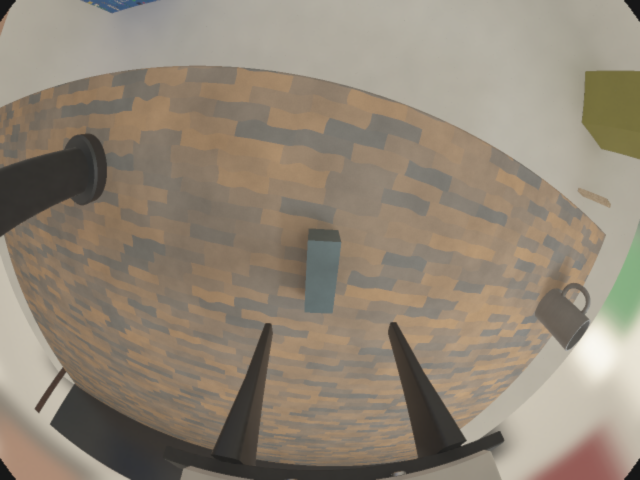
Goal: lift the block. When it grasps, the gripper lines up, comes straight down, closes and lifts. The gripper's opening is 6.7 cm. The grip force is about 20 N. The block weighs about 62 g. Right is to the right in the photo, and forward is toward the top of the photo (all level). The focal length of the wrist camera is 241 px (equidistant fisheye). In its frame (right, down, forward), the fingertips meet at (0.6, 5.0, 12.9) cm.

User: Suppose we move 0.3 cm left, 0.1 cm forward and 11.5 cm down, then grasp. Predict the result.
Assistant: It's held firmly, and lifts cleanly.

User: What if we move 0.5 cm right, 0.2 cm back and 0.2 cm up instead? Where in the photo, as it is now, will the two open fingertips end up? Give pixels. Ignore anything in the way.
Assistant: (281, 334) and (397, 331)

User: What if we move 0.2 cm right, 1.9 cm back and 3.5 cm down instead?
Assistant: (284, 313) and (376, 313)
